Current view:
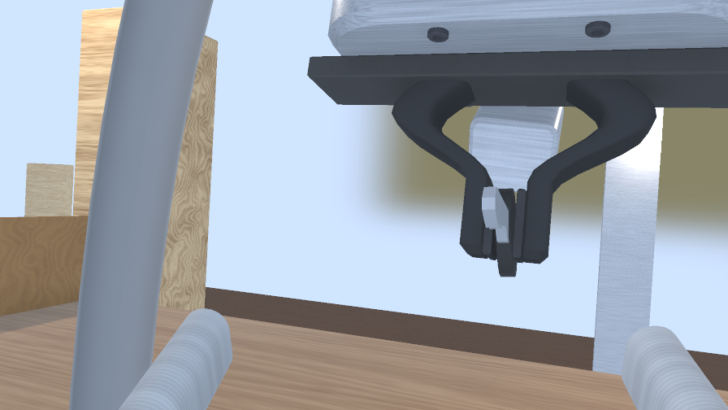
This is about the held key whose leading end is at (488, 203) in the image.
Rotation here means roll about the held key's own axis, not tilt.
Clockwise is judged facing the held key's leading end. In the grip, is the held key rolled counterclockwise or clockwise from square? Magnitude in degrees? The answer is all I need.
5° counterclockwise
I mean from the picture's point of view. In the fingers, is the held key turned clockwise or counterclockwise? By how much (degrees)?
5° counterclockwise
